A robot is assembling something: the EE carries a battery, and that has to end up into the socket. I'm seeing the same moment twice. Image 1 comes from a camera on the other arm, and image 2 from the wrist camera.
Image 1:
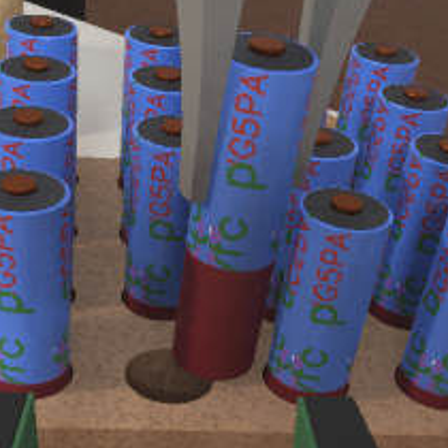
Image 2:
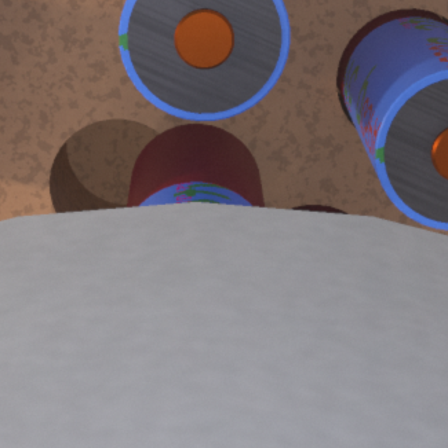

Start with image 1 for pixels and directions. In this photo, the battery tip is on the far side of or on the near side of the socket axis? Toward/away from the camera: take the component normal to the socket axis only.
Far side

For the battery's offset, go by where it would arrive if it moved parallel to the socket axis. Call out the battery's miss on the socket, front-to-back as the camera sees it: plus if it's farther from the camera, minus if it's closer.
+7 mm

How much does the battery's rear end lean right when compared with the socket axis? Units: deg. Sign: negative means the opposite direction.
1.6

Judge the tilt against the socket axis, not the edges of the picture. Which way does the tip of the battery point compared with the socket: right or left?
Left

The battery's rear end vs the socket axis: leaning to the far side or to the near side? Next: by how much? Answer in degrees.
Near side, 1.4 degrees

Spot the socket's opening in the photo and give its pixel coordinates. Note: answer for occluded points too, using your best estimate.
[169, 375]

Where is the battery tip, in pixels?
[212, 355]

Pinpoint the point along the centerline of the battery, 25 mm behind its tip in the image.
[230, 256]

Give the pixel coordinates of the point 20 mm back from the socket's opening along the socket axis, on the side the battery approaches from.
[177, 296]

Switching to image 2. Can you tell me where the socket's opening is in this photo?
[118, 186]

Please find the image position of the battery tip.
[195, 185]

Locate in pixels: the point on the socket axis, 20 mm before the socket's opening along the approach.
[107, 228]

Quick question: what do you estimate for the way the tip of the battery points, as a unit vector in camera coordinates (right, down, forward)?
[0.00, -0.34, 0.94]

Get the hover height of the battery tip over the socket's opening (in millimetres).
2 mm

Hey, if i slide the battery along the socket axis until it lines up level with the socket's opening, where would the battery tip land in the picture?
[195, 182]

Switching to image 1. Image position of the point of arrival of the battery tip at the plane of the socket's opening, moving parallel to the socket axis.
[211, 362]
